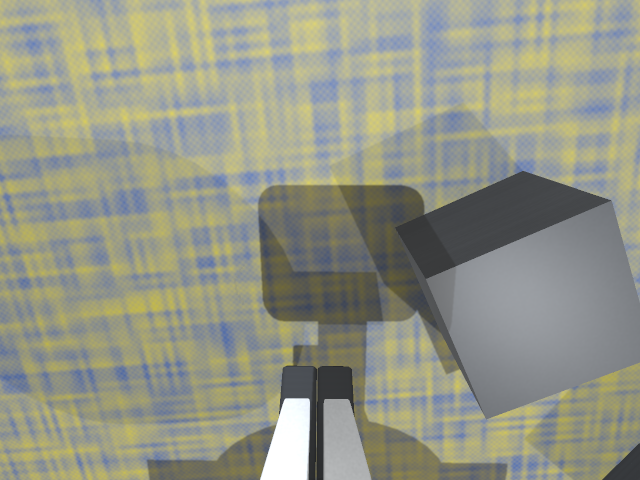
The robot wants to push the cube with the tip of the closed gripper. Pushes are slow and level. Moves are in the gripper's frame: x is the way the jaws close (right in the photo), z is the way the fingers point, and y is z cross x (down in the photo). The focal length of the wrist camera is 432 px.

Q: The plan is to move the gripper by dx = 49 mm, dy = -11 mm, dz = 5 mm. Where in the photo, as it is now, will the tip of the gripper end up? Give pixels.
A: (506, 337)

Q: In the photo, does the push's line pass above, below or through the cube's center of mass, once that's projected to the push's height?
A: Below it

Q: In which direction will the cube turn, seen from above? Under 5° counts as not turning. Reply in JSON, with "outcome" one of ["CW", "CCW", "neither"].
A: {"outcome": "CCW"}
